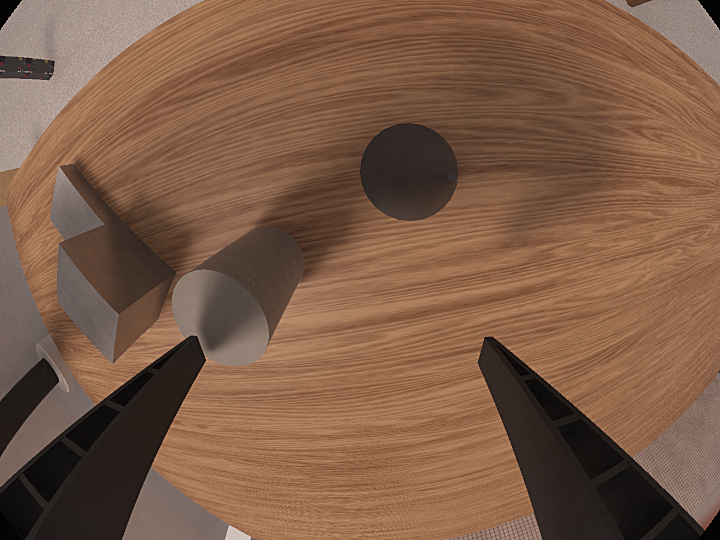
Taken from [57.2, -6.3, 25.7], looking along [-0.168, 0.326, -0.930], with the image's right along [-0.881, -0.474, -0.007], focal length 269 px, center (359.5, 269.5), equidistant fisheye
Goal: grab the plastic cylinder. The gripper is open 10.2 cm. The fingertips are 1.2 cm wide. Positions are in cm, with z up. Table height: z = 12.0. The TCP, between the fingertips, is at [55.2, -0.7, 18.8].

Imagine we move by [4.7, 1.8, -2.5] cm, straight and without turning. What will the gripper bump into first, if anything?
The plastic cylinder

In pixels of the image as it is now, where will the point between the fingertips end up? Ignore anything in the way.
[226, 301]

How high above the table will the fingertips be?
4.3 cm

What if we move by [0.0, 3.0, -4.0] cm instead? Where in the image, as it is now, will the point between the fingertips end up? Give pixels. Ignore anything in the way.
[315, 346]

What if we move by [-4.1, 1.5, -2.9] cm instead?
[402, 368]

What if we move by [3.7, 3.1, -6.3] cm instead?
[263, 295]

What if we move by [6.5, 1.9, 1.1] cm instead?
[143, 327]

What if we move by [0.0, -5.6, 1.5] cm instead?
[444, 215]

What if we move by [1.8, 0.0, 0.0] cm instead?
[282, 334]

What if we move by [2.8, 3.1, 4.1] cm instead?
[193, 465]

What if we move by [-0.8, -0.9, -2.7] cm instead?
[366, 307]
